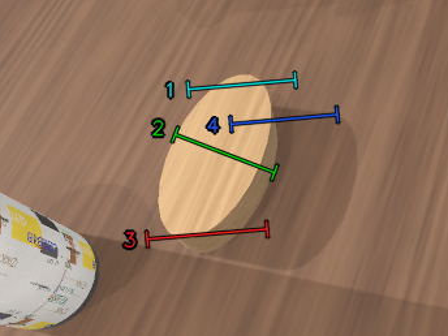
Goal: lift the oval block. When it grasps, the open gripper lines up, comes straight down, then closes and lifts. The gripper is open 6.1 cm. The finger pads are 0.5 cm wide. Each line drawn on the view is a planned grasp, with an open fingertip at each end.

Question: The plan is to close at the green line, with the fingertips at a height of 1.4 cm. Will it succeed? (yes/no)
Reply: yes
